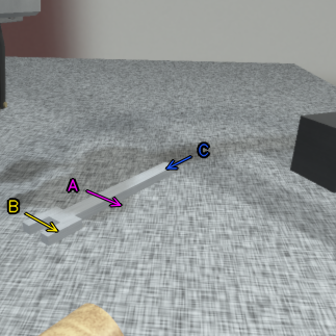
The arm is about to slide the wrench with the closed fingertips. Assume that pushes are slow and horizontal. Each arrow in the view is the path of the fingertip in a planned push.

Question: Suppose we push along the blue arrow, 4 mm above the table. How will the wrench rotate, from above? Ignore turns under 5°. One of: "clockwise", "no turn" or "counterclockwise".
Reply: no turn
